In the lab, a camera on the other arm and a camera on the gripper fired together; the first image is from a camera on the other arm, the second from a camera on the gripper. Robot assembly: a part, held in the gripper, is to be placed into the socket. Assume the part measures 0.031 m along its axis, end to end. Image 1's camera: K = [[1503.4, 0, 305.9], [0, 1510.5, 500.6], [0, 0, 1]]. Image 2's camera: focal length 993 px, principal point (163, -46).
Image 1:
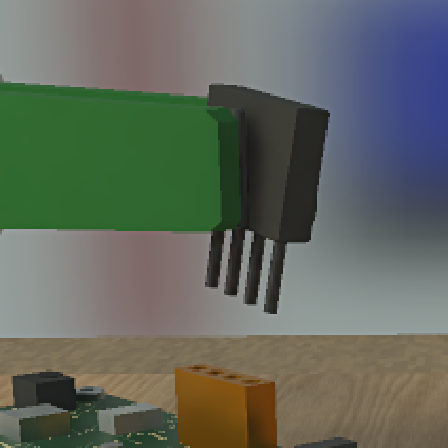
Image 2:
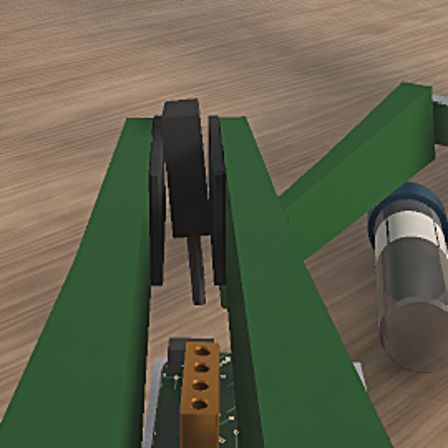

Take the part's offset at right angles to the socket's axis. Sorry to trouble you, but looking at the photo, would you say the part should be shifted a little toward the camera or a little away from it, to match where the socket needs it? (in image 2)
toward
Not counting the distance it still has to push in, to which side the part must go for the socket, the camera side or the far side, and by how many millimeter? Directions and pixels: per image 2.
To the camera side, 5 mm.
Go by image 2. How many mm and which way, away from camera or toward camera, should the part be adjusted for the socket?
5 mm toward the camera.
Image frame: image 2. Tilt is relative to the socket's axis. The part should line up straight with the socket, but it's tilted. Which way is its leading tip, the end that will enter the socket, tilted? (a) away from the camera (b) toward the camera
b
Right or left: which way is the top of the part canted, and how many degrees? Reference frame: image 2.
Left, 5 degrees
